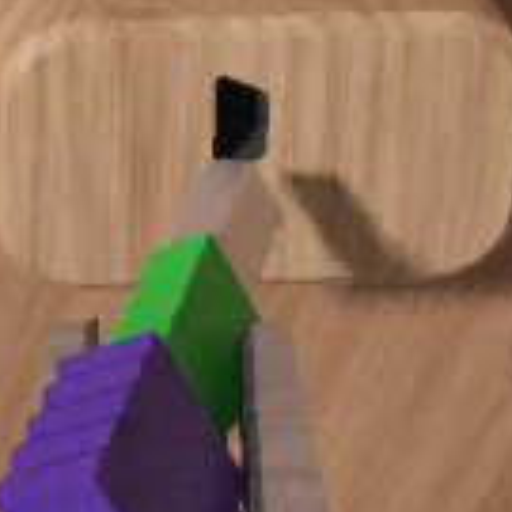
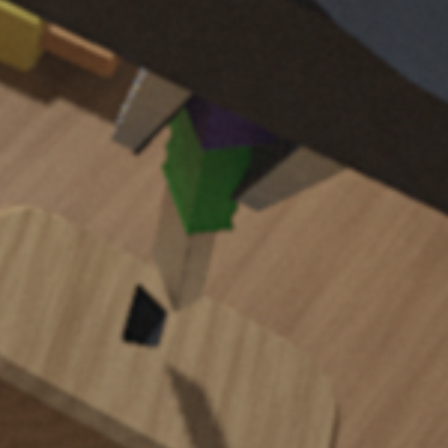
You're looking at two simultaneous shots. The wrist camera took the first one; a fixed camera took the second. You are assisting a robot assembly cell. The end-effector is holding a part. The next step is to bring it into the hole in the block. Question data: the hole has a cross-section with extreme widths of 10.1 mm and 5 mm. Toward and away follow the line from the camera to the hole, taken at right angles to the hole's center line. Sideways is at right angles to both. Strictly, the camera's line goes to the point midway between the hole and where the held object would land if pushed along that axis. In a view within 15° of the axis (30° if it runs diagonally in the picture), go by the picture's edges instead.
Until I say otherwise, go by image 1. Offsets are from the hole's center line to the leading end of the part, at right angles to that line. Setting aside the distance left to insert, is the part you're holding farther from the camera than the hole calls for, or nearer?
Farther

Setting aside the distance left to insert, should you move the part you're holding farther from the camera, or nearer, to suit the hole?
Nearer

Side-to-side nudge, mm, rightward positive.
1.0 mm

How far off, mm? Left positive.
1.0 mm

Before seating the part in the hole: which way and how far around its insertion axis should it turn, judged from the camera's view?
clockwise 29°

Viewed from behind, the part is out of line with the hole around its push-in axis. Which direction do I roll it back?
Clockwise

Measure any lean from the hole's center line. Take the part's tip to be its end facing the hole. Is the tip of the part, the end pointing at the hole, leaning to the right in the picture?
Yes
